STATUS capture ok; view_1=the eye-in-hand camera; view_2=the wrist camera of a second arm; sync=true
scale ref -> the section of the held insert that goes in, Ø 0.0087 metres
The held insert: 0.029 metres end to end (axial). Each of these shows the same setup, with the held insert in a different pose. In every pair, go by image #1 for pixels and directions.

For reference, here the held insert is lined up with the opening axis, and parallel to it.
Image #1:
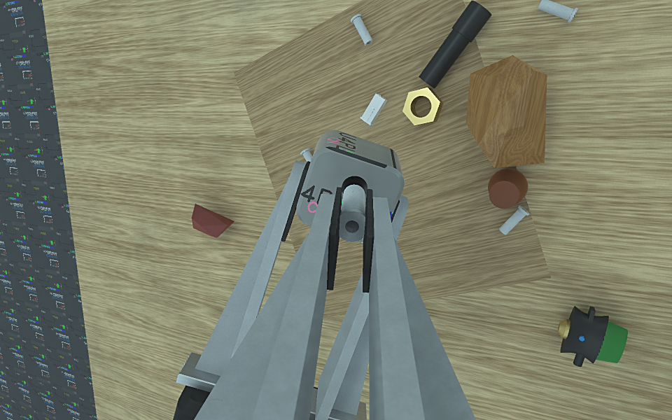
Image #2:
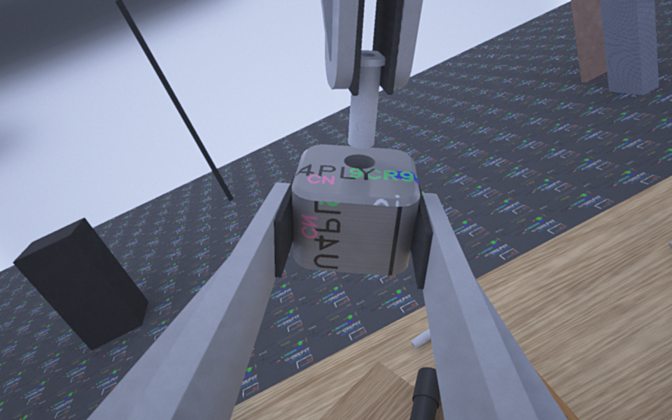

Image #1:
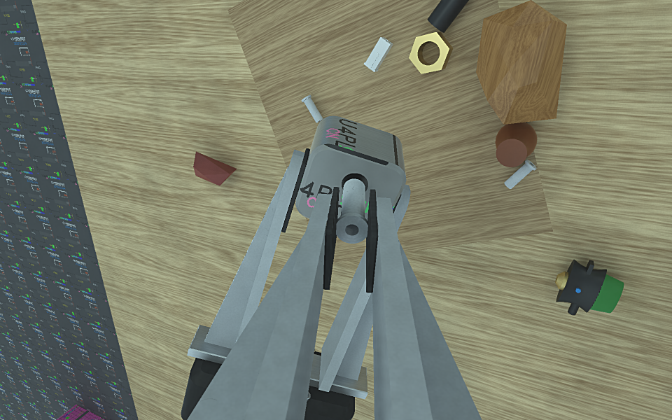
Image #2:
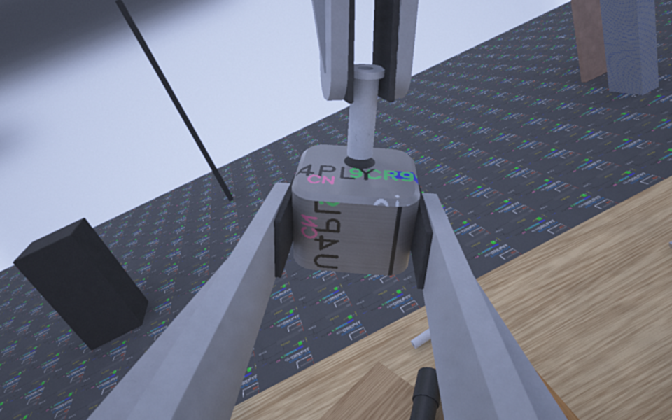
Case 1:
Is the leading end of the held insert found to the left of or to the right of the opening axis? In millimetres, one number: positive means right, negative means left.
-0.1

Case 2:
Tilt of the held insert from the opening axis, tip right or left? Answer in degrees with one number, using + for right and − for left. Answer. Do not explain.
0

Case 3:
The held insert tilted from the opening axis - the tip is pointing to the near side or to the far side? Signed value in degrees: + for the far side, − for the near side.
2

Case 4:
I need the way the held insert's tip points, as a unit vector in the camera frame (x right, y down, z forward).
[0.06, -0.54, 0.84]

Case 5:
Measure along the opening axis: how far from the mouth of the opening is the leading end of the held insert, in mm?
2.8 mm

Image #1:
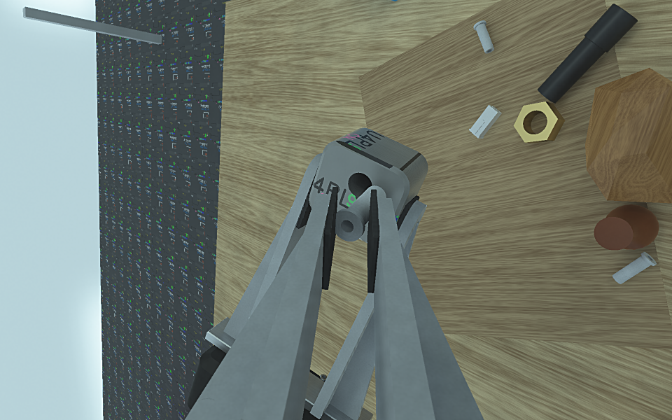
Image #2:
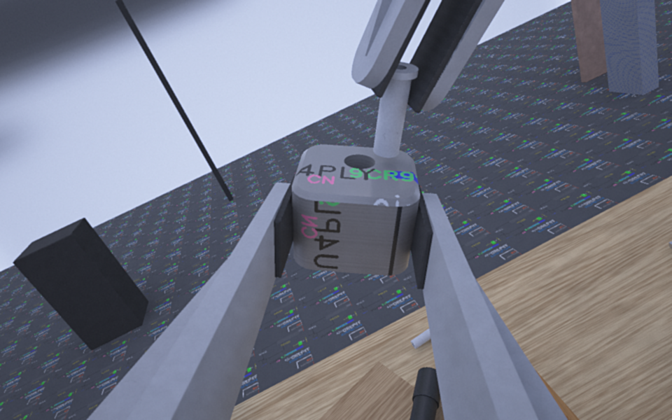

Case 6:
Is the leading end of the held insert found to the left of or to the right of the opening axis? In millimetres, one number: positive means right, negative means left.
8.6

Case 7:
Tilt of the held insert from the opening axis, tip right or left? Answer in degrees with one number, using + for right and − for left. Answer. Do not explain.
-1

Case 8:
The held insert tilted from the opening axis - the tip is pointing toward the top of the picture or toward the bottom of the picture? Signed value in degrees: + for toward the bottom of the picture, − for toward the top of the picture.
-2

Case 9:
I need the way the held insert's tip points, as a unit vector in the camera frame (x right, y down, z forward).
[0.42, -0.39, 0.82]

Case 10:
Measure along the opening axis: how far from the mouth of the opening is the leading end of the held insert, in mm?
3.9 mm
